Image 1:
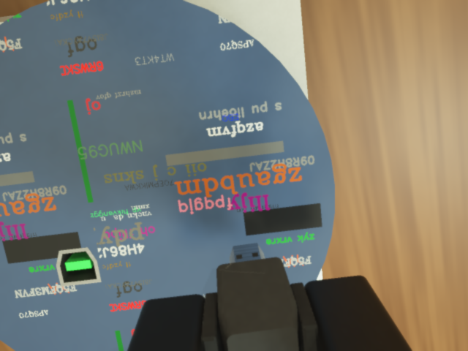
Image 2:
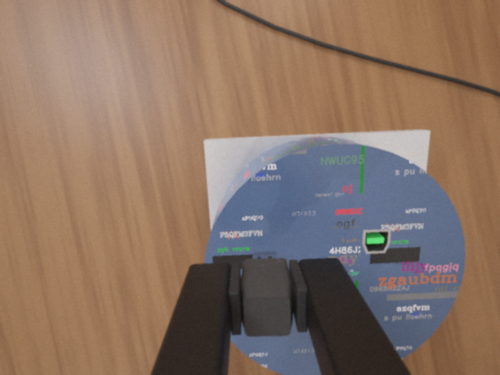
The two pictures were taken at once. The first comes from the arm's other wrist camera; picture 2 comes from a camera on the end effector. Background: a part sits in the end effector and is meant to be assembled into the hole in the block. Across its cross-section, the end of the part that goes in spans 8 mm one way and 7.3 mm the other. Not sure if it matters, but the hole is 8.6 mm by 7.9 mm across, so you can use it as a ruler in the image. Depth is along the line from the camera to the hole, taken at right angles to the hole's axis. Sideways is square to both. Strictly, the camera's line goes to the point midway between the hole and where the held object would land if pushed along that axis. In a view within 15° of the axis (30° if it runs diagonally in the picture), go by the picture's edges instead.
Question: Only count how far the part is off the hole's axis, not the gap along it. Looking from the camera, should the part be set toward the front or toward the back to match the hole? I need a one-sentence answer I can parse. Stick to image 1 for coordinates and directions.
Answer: It should be set toward the back.
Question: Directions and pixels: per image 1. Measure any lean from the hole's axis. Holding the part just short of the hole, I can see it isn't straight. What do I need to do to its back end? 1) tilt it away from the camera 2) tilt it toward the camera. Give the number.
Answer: 2
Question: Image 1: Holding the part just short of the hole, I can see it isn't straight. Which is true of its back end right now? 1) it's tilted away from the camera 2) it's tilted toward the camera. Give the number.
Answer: 1
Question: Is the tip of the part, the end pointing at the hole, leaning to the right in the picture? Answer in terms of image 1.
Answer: No
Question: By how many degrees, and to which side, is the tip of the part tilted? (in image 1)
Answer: 4.0° to the left
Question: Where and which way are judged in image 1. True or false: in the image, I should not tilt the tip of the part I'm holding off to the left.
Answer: True
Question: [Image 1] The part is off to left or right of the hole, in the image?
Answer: Right
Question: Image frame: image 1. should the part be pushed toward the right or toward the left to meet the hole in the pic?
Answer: toward the left
